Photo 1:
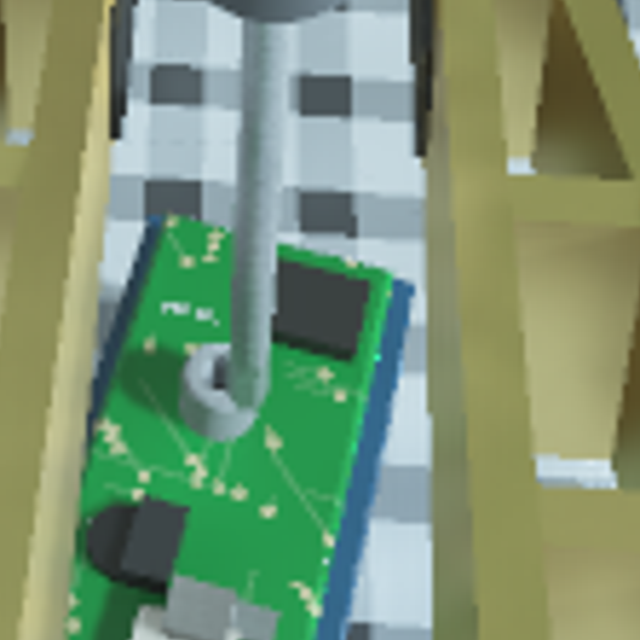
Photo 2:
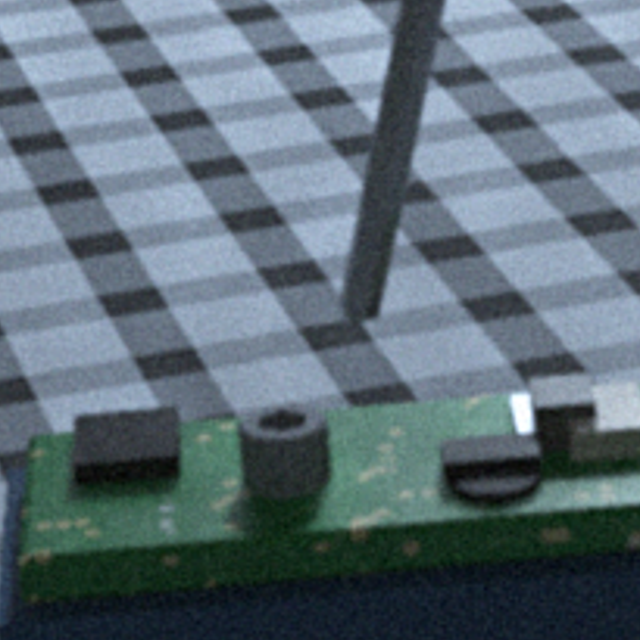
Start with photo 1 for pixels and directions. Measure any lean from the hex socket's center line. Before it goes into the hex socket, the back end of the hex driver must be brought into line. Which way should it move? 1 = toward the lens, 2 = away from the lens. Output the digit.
2
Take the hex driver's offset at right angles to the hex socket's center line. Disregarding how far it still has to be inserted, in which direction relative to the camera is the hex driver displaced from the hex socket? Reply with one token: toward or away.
toward
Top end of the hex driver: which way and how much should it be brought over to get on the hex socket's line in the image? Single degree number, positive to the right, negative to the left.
2°
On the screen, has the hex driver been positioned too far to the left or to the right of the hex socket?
It has been positioned too far to the right.
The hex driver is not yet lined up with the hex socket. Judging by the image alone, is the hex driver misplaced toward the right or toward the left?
Toward the right
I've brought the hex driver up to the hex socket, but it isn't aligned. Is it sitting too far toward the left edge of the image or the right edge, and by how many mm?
The right edge, 2.6 mm
